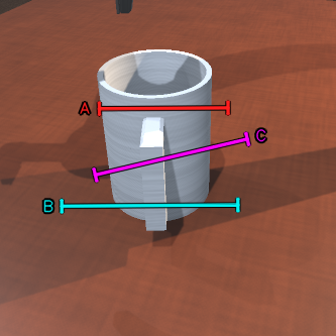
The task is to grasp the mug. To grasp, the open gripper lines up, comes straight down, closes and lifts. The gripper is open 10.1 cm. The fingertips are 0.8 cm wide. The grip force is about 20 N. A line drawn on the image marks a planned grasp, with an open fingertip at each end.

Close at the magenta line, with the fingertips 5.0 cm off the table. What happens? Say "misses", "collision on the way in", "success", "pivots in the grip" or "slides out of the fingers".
success
